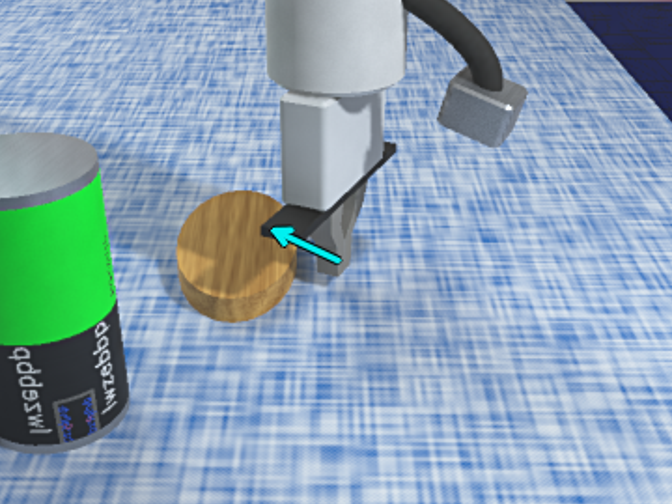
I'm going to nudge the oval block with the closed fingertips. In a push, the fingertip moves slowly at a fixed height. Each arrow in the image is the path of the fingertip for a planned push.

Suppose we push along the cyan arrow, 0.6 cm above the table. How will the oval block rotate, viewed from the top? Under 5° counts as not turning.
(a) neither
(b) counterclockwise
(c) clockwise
b

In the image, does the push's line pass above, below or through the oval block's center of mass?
Above it

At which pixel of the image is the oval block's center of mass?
(237, 249)

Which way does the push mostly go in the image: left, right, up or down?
left

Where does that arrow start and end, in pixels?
From (338, 260) to (274, 230)
